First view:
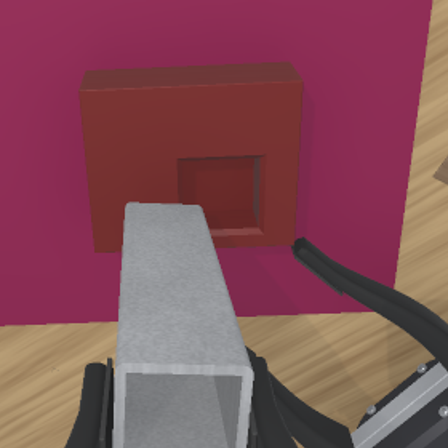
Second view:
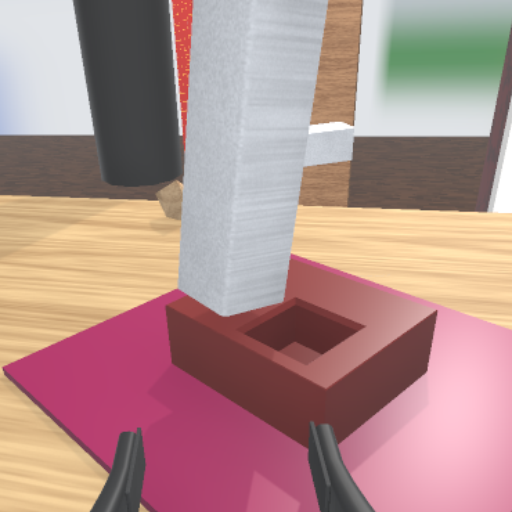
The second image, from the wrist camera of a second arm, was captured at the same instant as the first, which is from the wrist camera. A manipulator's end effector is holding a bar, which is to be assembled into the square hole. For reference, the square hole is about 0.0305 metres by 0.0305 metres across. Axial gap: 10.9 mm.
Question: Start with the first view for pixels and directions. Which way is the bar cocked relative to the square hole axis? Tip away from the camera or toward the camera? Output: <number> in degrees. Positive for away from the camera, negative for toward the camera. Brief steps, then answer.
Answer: If it were straight, the bar would be seen about 28° from end-on
It's seen about 19° from end-on
Its back end leans 28 - 19 = 9° toward the camera, so its tip points away from the camera
Answer: +9
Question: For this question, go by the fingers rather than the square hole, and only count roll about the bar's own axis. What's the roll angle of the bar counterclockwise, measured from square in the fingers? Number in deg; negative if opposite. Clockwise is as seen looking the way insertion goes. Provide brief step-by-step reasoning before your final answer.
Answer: Across its tip, its midline runs from [124, 239] to [200, 241]
Square in the fingers, that would run from [124, 242] to [200, 238]
So it's rolled about 5° clockwise
Answer: -5
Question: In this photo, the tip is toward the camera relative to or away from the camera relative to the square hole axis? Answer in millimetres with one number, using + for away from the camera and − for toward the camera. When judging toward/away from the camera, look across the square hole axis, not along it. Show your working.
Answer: The first view: tip at [162, 240], square hole at [221, 197]
The second view: tip at [230, 294], square hole at [300, 327]
Let g be the gap along the axis, d the offset away from the first view's camera, and s the offset to the right in the first view
s ≈ -25.0 mm
In the first view it looks 11.9 mm out along the axis: 0.42 g + 0.9 d + 0.1 s = 11.9
In the second view it looks 12.2 mm out along the axis: 0.85 g - 0.43 d - 0.3 s = 12.2
Solving: g = 11.0 mm, d = 10.9 mm
Answer: +10.9
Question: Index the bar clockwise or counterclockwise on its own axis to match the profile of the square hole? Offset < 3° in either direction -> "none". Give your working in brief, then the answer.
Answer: Across its tip, its midline runs from [124, 239] to [200, 241]
Matched to the square hole, that would run from [124, 242] to [200, 238]
So it's rolled about 5° clockwise
Answer: counterclockwise
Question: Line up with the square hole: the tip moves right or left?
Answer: right
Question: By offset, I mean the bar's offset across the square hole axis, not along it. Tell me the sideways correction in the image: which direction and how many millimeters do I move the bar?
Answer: Right, 25.0 mm
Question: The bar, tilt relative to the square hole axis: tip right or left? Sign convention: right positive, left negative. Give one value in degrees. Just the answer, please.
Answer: -2
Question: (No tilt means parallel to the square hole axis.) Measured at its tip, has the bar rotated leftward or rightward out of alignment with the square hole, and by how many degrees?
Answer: Leftward, 2°
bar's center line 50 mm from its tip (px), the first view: [167, 290]
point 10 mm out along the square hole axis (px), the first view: [223, 208]
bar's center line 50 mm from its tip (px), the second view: [243, 158]
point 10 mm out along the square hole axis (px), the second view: [301, 304]
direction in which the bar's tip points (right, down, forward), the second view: [-0.08, 0.89, 0.45]
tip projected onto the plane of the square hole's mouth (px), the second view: [231, 318]
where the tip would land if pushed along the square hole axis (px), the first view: [162, 228]
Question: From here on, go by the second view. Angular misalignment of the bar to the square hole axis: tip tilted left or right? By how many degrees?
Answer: left, 7°
